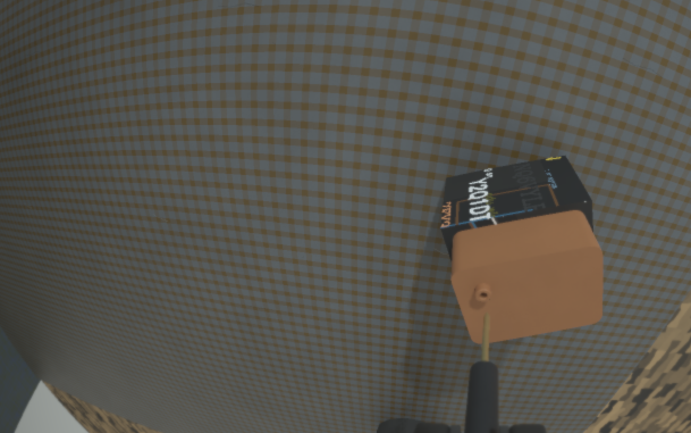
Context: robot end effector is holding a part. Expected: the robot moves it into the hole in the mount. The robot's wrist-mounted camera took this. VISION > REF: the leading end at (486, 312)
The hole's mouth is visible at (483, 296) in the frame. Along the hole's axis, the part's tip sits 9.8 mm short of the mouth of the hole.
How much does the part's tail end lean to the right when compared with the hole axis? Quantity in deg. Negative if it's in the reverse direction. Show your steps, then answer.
Leading end at (486, 312)
50 mm back along its center line: (483, 396)
If it were straight, that would be at (494, 425)
The difference has a component of 9.5 px to the left
At about 3.39 px/mm, that's 9.5 / 3.39 = 2.8 mm
Its tail end leans asin(2.8 / 50) = 3° that way, so its leading end points to the right
=> -3

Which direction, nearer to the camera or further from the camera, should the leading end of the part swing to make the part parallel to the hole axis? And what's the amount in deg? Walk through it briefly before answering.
If it were straight, the part would be seen about 45° from end-on
It's seen about 29° from end-on
Its tail end leans 45 - 29 = 16° nearer to the camera, so its leading end points further from the camera
=> 16 degrees nearer
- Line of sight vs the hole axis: 42 degrees
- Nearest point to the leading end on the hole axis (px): (484, 312)
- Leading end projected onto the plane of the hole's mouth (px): (485, 295)
